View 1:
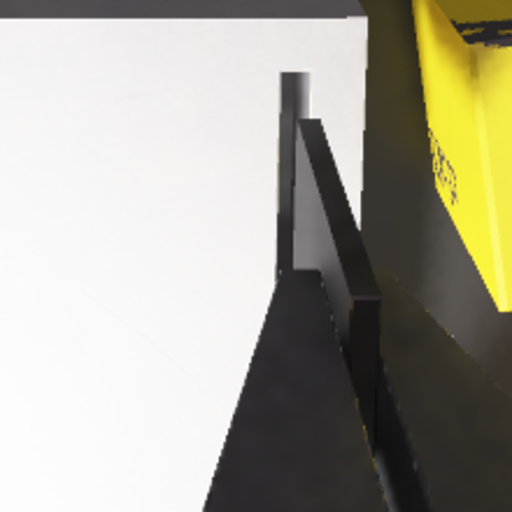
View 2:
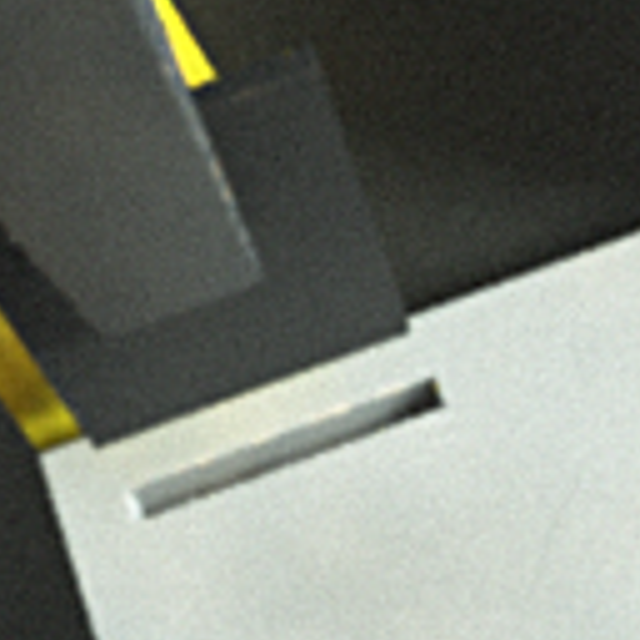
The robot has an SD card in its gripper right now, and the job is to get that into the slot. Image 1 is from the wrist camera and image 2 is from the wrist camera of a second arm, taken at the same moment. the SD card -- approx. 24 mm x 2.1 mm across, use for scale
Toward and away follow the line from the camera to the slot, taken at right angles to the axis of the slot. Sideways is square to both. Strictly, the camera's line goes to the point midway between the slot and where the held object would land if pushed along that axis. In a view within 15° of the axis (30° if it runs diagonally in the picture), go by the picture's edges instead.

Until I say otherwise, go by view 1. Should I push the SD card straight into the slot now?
Yes. It's lined up and straight, so push it straight in.
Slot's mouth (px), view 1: (292, 189)
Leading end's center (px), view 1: (304, 240)
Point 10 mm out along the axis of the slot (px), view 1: (305, 235)
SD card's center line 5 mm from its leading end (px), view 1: (311, 266)
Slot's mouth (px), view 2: (286, 447)
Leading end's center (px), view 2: (251, 381)
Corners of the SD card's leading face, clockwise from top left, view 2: (87, 427), (403, 310), (412, 334), (95, 452)
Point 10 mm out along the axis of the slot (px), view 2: (255, 385)
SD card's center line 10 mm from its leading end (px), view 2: (215, 311)
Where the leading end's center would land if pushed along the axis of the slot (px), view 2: (286, 450)
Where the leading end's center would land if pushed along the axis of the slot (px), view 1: (290, 188)
